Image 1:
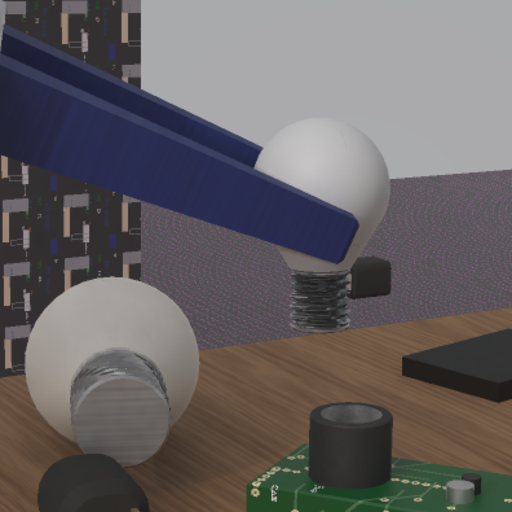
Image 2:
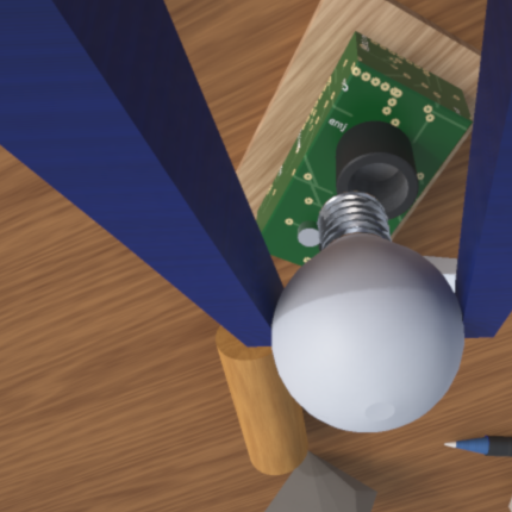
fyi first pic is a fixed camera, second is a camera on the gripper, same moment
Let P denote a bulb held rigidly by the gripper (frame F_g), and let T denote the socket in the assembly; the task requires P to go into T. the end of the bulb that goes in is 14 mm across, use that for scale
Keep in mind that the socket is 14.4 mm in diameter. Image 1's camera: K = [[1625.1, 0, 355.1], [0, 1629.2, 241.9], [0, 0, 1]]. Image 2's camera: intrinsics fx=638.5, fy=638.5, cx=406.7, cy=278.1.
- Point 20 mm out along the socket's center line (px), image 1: (353,331)
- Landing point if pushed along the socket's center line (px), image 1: (317,423)
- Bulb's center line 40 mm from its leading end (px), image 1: (320,151)
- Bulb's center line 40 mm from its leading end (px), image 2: (374,372)
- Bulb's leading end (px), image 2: (352,218)
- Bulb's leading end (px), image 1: (319,328)
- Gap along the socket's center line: 22.5 mm

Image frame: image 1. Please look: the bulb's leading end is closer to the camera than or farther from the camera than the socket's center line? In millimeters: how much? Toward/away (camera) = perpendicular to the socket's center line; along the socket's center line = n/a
Closer, 7.5 mm

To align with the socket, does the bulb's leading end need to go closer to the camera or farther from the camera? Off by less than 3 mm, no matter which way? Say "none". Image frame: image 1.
Farther

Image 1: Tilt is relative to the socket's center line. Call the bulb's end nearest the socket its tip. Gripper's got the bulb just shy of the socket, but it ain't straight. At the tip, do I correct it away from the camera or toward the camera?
Away

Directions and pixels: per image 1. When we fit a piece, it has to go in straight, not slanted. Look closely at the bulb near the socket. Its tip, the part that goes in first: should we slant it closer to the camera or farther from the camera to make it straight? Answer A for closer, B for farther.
B
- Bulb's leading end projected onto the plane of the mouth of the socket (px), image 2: (349,158)
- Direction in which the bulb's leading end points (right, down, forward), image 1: [-0.01, 0.99, 0.15]

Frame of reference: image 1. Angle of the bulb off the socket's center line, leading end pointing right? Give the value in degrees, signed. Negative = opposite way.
1

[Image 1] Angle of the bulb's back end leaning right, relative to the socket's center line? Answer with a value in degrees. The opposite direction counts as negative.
-1
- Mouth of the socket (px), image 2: (377,189)
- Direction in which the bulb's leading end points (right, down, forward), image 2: [-0.15, -0.66, 0.74]

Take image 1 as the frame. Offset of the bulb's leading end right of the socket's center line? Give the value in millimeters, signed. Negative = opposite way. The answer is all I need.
-7.7

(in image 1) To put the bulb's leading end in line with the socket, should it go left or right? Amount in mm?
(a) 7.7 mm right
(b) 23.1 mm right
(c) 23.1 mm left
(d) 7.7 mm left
a
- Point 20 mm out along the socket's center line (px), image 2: (383,242)
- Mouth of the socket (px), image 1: (351,413)

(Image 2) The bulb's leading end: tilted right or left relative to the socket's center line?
Left

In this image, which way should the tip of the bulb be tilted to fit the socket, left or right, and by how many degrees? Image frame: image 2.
Right, 3 degrees
